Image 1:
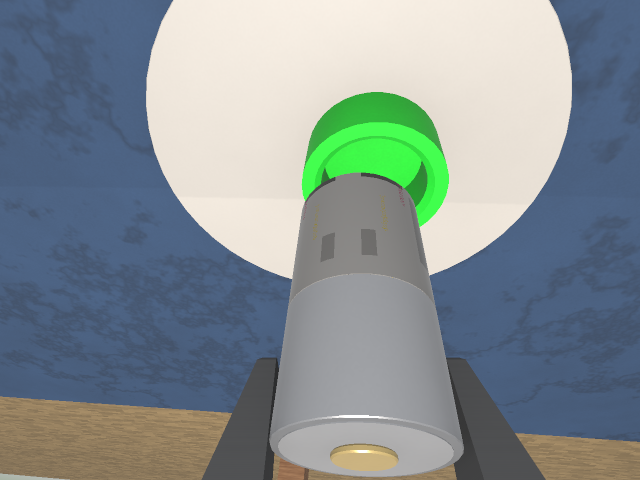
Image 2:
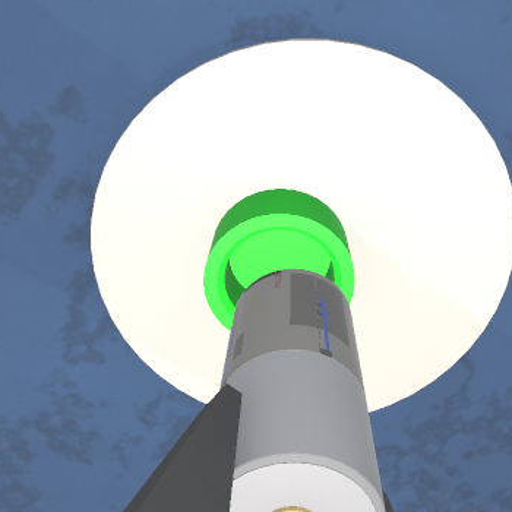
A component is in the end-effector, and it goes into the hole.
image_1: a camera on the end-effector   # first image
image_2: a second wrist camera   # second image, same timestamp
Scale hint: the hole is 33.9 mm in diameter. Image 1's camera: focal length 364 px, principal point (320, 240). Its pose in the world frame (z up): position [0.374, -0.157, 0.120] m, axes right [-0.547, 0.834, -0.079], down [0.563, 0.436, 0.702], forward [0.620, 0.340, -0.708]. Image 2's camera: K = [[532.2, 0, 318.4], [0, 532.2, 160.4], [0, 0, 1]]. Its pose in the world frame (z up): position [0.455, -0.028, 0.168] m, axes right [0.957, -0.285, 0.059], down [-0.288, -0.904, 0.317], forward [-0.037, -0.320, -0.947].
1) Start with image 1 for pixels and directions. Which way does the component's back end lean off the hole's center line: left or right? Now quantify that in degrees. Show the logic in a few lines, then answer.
Tip at (358, 219)
50 mm back along its center line: (362, 390)
If it were straight, that would be at (356, 390)
The difference has a component of 5.4 px right
At about 5.19 px/mm, that's 5.4 / 5.19 = 1.0 mm
Its back end leans asin(1.0 / 50) = 1° that way, so its tip points left
Final answer: 1° right
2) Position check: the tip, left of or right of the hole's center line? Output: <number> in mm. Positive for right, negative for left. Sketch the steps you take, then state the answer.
Tip at (358, 219), hole at (373, 189)
Gap along the axis ≈ 14.6 mm
Pushed straight in, it lands at (358, 189)
Its miss has a component of 15.2 px left
Scale that way ≈ 3.16 px/mm
Offset = 15.2 / 3.16 = 4.8 mm
Final answer: -4.8
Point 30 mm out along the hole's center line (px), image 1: (376, 259)
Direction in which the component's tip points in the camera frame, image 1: [0.06, -0.70, 0.71]
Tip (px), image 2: (292, 320)
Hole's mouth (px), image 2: (279, 283)
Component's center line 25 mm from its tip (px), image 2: (292, 382)
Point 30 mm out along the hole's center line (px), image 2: (278, 347)
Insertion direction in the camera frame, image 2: [-0.06, -0.32, 0.95]
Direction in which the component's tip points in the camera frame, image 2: [-0.04, -0.31, 0.95]
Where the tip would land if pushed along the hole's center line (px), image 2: (292, 291)
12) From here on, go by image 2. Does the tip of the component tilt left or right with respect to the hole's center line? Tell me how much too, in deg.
1° right
